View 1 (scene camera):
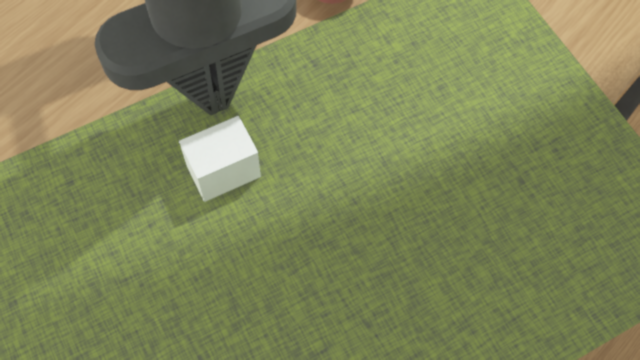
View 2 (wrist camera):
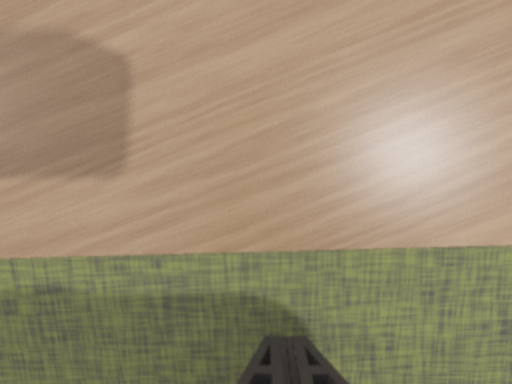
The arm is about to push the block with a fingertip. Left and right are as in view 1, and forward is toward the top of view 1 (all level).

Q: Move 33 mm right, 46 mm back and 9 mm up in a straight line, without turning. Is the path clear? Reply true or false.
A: false
